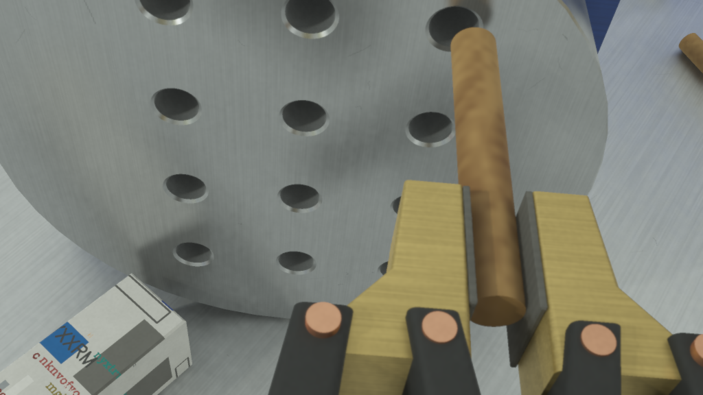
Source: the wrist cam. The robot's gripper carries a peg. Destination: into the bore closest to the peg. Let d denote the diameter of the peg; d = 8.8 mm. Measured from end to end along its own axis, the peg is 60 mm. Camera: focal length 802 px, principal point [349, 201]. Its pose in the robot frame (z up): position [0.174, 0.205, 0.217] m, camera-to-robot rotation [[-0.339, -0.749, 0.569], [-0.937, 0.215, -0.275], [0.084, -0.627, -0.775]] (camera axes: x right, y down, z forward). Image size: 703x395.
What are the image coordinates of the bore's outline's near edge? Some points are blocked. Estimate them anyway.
[452, 9]
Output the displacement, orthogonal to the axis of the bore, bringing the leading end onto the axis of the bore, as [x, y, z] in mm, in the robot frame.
[1.3, 3.3, -0.3]
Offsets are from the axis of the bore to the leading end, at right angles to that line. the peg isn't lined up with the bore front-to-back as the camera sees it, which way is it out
back, away from the camera
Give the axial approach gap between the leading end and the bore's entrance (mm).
4.6 mm
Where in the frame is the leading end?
[473, 45]
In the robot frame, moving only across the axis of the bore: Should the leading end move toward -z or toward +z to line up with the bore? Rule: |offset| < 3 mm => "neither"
neither
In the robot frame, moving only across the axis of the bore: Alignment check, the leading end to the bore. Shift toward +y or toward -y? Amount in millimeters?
+y, 3.3 mm
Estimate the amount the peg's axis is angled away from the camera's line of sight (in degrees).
40°
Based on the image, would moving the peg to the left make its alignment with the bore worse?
No
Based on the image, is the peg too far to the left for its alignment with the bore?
No
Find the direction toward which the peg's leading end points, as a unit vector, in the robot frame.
[0.92, -0.38, 0.00]
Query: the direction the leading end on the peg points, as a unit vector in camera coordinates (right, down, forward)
[0.04, -0.77, 0.63]
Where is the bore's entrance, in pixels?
[454, 29]
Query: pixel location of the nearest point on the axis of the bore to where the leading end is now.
[455, 44]
